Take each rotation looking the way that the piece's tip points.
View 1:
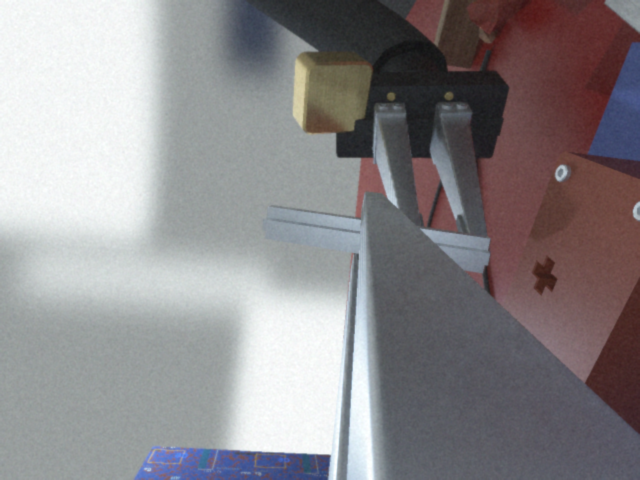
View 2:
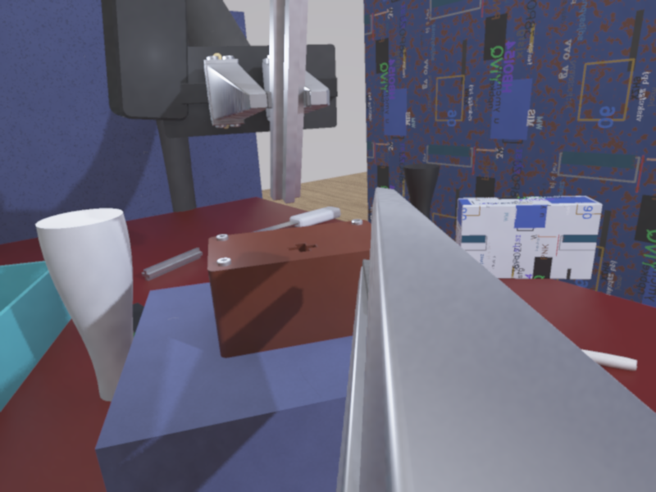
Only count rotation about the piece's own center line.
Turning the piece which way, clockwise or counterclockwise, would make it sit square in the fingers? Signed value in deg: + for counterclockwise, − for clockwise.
-9

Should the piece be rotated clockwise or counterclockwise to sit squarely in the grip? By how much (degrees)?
9° clockwise
